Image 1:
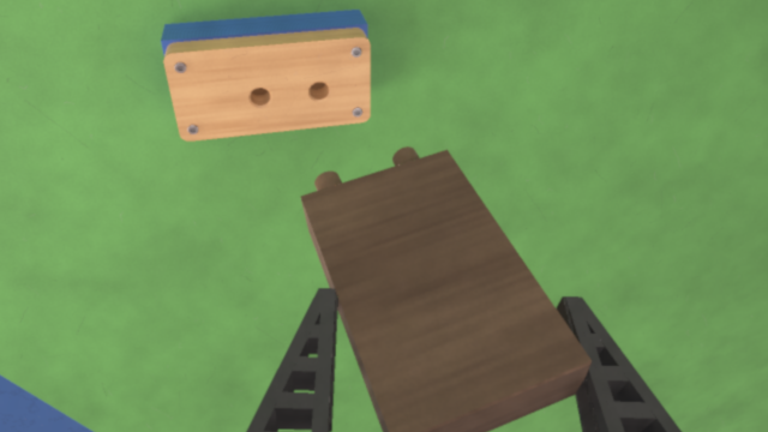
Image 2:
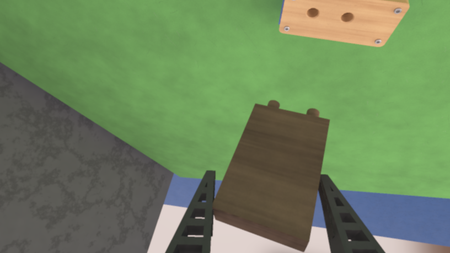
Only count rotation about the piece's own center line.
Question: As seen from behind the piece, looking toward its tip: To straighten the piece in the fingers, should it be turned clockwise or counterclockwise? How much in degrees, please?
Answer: clockwise, 8°
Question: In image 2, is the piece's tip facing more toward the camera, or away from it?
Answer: away
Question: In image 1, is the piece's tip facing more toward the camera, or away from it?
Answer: away
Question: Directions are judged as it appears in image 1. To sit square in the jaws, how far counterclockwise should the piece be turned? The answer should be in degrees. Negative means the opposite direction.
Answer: -8
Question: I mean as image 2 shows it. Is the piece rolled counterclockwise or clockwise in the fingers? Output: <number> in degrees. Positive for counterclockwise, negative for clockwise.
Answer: 8
